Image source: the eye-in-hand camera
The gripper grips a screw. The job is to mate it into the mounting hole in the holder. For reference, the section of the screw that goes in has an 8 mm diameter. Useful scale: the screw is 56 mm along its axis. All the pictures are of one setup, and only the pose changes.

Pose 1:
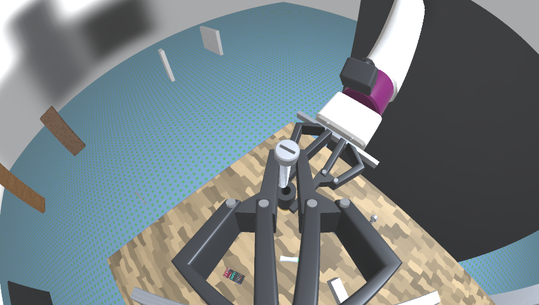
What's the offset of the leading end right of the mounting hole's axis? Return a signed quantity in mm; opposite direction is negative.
-2

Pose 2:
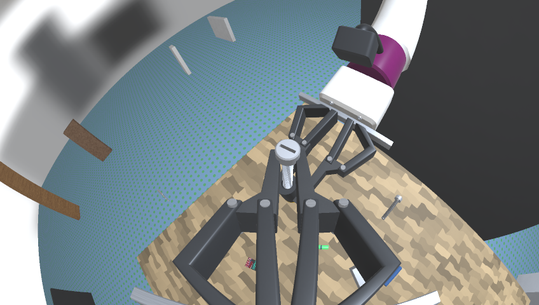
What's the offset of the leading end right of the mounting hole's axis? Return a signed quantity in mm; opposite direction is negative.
2
